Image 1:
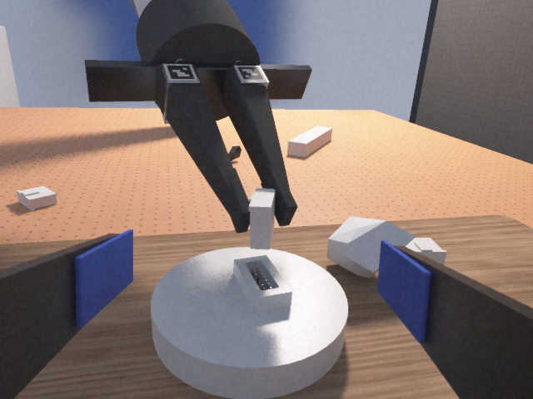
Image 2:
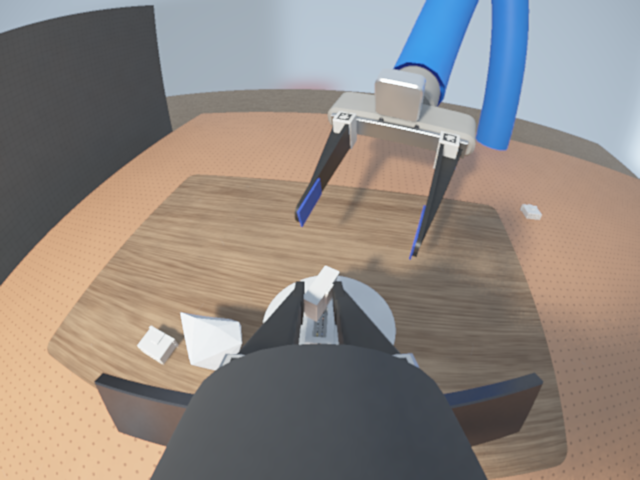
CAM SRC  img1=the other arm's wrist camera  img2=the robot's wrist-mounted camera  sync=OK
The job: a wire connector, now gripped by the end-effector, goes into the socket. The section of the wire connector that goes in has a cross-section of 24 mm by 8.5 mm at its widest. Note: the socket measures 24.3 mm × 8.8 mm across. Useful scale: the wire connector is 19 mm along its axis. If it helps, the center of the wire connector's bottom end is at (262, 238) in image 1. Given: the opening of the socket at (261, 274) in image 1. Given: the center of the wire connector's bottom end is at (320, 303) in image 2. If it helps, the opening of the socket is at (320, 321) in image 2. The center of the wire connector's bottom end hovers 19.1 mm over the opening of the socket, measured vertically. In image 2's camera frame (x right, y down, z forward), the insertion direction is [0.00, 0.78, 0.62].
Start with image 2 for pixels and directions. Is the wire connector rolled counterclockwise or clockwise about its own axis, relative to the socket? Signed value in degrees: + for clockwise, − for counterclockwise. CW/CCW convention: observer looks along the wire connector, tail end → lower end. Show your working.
Across its lower end, its midline runs from (314, 300) to (327, 306)
Matched to the socket, that would run from (313, 303) to (327, 304)
So it's rolled about 26° clockwise
Final answer: 26

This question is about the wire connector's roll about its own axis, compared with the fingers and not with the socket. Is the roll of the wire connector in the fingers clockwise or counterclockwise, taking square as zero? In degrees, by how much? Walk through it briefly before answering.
Across its lower end, its midline runs from (314, 300) to (327, 306)
Square in the fingers, that would run from (313, 303) to (327, 303)
So it's rolled about 30° clockwise
Final answer: 30° clockwise

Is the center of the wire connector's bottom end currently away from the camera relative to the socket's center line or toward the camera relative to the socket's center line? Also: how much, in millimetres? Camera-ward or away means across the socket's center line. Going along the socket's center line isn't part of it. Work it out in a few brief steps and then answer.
Image 2: lower end at (320, 303), socket at (320, 321)
Image 1: lower end at (262, 238), socket at (261, 274)
Let g be the gap along the axis, d the offset away from image 2's camera, and s the offset to the right in image 2
s ≈ 0.0 mm
In image 2 it looks 10.3 mm out along the axis: 0.54 g + 0.84 d = 10.3
In image 1 it looks 16.1 mm out along the axis: 0.84 g - 0.49 d - 0.22 s = 16.1
Solving: g = 19.1 mm, d = 0.0 mm
Final answer: 0.0 mm

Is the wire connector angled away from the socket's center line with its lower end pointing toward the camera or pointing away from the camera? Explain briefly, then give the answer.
Lower end at (320, 303)
10 mm back along its center line: (320, 294)
If it were straight, that would be at (320, 293)
The difference has a component of 0.9 px toward the camera
At about 1.38 px/mm, that's 0.9 / 1.38 = 0.7 mm
Its tail end leans asin(0.7 / 10) = 4° that way, so its lower end points away from the camera
Final answer: away
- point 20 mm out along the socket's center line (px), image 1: (263, 236)
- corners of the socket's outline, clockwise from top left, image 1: (244, 262), (261, 260), (279, 287), (260, 290)
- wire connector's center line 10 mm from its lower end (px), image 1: (262, 217)
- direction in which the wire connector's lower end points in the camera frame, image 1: [-0.01, 0.95, 0.32]
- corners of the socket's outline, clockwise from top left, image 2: (315, 305), (328, 306), (326, 337), (312, 336)
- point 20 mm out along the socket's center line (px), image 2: (320, 302)
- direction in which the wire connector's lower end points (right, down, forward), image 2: [-0.01, 0.74, 0.68]
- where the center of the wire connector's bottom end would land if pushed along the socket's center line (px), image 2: (320, 321)
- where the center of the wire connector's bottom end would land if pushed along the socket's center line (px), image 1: (261, 274)
